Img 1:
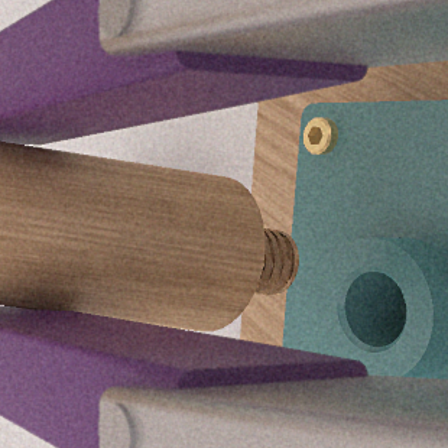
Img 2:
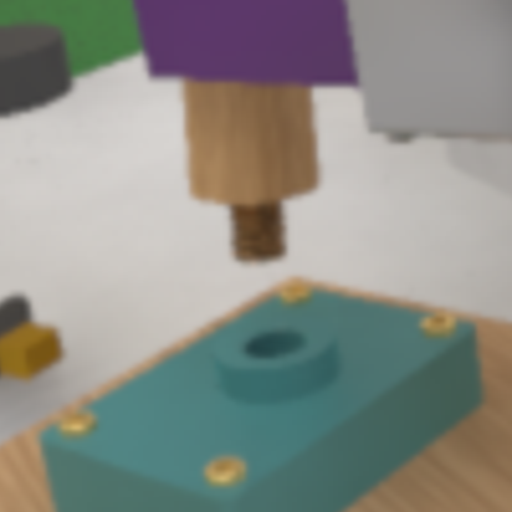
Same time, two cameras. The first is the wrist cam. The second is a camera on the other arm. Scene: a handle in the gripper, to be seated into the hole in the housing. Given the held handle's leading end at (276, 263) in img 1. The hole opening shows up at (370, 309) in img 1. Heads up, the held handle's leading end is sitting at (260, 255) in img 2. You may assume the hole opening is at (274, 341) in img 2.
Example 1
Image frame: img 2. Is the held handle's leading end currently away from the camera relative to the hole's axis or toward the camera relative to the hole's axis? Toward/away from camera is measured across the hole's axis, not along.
away

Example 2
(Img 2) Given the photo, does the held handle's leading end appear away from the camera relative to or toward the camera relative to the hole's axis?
away

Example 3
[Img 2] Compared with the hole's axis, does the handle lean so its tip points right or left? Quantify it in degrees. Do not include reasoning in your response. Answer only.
4.5° left

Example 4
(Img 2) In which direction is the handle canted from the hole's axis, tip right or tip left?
left

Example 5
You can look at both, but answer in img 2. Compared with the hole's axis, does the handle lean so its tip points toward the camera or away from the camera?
toward
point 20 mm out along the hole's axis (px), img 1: (262, 313)
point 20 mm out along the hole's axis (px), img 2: (257, 232)
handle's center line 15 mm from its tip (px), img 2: (253, 171)
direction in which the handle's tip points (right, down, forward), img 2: [0.05, 0.97, 0.25]
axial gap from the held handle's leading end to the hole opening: 12 mm
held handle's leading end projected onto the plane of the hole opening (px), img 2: (270, 320)
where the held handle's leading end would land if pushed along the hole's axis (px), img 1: (340, 262)
